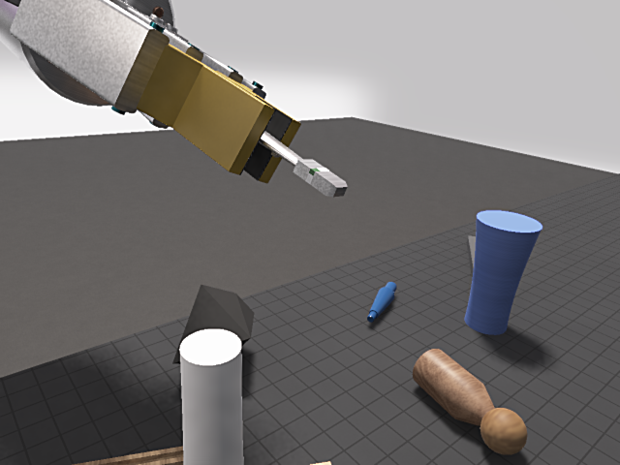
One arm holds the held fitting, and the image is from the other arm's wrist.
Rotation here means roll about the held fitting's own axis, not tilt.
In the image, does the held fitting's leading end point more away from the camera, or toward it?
Toward

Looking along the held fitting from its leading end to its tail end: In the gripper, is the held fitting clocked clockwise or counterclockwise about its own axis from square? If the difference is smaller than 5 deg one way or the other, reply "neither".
Counterclockwise

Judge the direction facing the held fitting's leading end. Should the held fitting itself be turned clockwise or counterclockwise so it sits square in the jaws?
Clockwise

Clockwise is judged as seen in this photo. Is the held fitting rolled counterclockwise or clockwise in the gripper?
Counterclockwise
